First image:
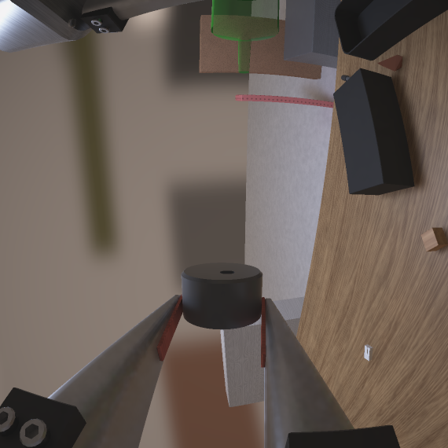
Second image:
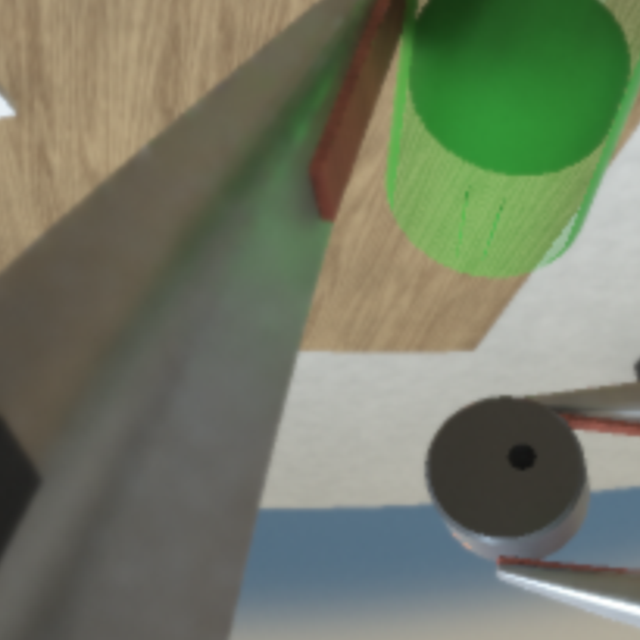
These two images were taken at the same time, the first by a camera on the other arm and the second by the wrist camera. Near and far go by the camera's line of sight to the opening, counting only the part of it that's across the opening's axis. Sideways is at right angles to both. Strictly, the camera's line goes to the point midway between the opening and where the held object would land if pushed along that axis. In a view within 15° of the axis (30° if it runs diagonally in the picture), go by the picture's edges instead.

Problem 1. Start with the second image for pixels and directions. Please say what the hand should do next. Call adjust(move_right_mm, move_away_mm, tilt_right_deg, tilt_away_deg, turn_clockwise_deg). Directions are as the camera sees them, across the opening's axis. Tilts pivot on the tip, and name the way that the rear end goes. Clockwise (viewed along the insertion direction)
adjust(-1.6, -3.1, -13, 5, 0)
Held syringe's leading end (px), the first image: (243, 72)
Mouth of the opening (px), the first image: (227, 272)
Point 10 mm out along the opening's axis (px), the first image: (227, 242)
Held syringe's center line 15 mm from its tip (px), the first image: (244, 34)
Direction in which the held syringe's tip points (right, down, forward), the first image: [-0.02, 0.87, 0.50]
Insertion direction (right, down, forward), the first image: [-0.03, 0.96, 0.27]
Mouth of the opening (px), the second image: (522, 456)
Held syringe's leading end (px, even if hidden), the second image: (471, 252)
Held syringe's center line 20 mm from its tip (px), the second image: (492, 168)
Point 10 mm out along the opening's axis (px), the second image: (516, 438)
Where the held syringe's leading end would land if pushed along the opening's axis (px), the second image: (525, 438)
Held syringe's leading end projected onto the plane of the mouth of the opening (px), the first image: (237, 272)
